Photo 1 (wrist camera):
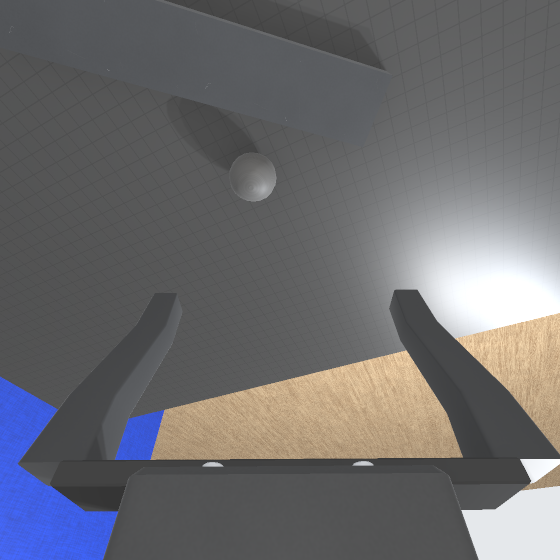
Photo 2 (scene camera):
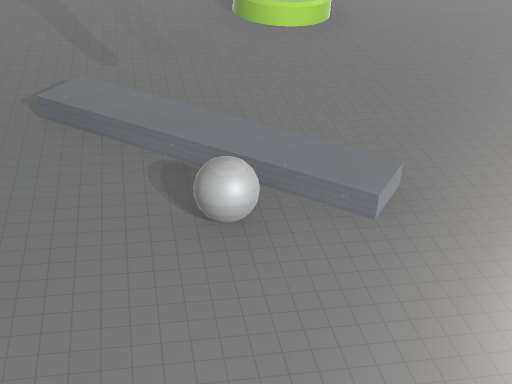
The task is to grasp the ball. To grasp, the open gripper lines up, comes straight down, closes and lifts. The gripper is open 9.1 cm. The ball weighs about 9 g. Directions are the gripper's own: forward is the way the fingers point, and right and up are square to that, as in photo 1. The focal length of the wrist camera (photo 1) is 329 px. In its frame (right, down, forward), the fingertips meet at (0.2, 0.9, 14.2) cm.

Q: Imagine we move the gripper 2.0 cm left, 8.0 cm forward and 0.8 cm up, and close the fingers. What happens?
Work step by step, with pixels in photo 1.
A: Open fingertips: (175, 201) and (326, 198)
Their height above the table: 4.1 cm
Way in: clear.
Between the pads: nothing. They close 1.1 cm short of it.
Answer: The fingers miss it, and close on air.

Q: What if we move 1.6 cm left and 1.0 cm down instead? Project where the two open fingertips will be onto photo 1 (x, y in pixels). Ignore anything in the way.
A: (150, 318) and (352, 315)

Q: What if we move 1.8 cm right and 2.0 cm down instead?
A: (226, 332) and (420, 329)
